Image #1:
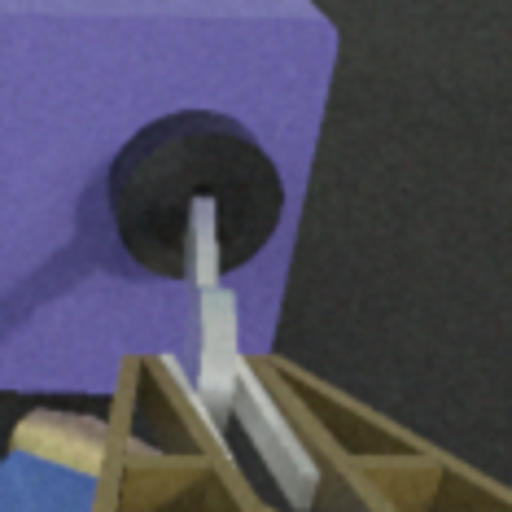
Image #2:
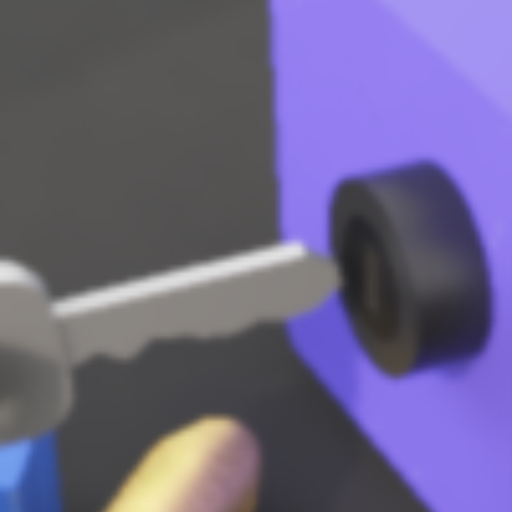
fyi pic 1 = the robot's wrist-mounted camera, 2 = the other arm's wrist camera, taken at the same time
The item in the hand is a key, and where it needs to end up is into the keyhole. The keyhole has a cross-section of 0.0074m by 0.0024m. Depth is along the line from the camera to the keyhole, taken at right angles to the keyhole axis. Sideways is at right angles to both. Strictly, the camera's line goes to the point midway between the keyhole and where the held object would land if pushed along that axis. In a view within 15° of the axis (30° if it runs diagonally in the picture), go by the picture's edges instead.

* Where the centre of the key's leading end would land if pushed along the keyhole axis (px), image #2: [366, 263]
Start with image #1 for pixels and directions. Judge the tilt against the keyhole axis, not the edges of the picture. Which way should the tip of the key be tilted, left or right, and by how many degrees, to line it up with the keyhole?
Left, 13 degrees
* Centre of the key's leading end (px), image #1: [199, 211]
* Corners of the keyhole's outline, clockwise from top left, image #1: [194, 182], [214, 183], [204, 235], [185, 235]
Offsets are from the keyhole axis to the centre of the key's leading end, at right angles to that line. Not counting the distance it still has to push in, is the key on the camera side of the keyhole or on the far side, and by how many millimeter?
On the camera side, 1.6 mm.
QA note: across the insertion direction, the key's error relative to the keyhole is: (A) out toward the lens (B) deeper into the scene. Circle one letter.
A
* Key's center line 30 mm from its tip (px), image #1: [201, 352]
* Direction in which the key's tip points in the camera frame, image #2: [0.94, -0.25, 0.24]
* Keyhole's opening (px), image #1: [199, 209]
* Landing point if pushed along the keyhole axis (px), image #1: [193, 200]
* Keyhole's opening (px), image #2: [371, 279]
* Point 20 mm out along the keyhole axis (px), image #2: [181, 328]
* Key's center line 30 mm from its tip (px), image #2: [34, 347]
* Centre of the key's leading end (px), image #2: [336, 271]
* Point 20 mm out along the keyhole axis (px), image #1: [238, 281]
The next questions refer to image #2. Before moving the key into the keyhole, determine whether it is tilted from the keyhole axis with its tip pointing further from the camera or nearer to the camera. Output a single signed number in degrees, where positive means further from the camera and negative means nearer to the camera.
-13
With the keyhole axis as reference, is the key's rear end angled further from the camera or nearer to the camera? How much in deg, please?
Further, 13 degrees
